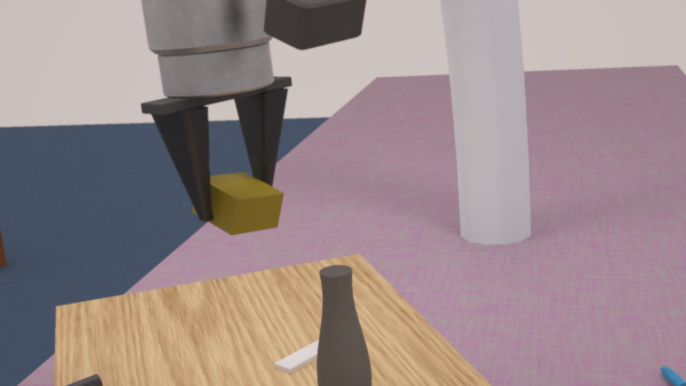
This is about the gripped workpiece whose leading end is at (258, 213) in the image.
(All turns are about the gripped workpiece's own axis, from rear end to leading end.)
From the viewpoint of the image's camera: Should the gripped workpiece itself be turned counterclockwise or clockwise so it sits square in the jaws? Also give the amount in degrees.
9.0 deg counterclockwise
